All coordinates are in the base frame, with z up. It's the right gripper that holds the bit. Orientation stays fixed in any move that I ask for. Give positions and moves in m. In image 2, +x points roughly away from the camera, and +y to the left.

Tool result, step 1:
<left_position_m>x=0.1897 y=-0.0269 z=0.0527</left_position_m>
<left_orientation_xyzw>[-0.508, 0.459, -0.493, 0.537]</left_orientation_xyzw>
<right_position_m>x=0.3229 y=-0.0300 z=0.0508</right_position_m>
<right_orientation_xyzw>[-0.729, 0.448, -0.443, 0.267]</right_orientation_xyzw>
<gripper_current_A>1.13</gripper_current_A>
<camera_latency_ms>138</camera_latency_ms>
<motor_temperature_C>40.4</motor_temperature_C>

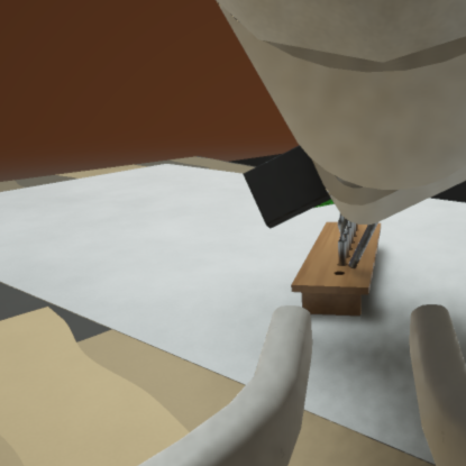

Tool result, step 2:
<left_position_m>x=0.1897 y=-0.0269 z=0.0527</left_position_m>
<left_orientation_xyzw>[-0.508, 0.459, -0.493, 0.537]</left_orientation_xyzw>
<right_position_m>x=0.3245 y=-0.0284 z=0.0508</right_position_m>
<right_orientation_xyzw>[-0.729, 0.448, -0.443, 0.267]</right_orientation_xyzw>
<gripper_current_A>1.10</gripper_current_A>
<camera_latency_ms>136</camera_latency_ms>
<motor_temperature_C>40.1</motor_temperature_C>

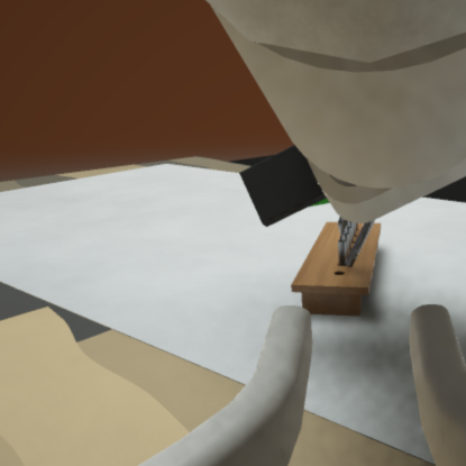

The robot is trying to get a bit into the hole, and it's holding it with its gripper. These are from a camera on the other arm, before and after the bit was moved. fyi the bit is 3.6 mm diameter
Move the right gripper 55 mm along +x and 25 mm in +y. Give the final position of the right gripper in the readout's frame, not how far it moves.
x=0.3795 y=-0.0034 z=0.0508
